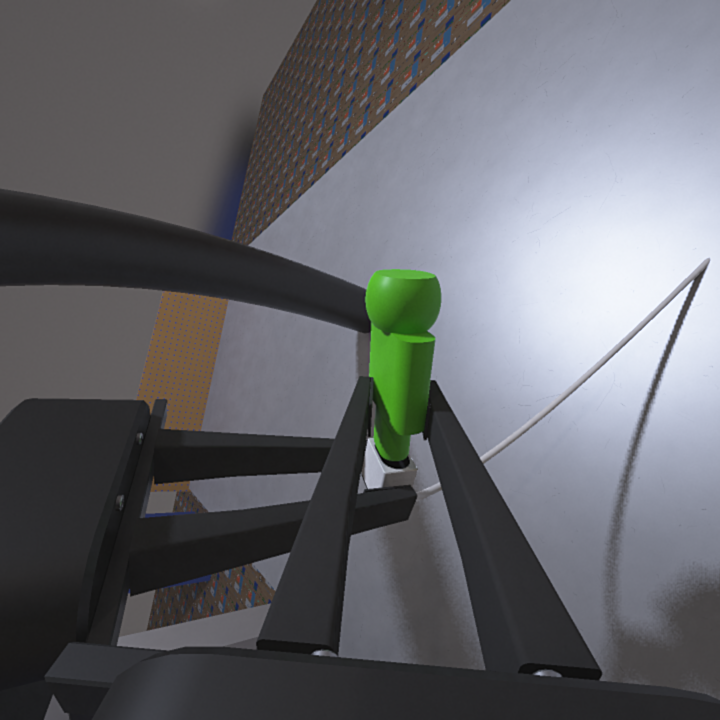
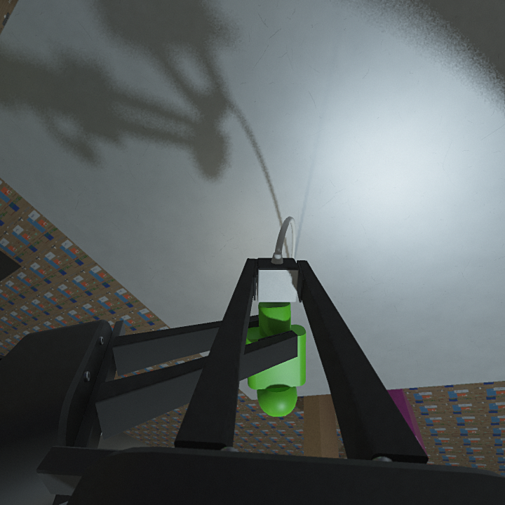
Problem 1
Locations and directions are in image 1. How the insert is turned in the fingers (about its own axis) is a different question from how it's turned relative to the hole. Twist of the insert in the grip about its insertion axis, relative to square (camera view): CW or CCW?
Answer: CCW
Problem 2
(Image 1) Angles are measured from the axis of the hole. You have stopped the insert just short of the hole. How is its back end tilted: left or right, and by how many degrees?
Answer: Left, 7°
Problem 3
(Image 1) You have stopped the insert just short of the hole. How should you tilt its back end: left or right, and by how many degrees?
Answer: Right, 7°
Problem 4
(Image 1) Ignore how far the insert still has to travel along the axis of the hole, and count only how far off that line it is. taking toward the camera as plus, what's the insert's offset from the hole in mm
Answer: +2 mm
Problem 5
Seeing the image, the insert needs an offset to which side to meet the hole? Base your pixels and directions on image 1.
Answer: The right
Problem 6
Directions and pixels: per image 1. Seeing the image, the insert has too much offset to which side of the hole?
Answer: The left
